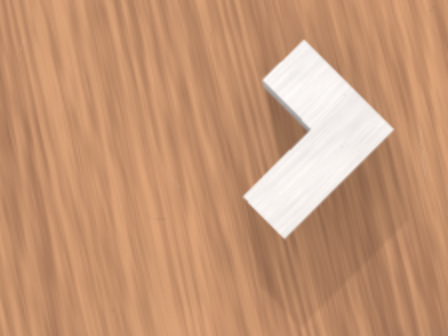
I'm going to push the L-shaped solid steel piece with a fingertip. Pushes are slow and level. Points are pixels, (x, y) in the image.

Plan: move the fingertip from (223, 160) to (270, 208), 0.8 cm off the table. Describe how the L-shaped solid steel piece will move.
It slides, and turns counterclockwise by about 20° (seen from above).
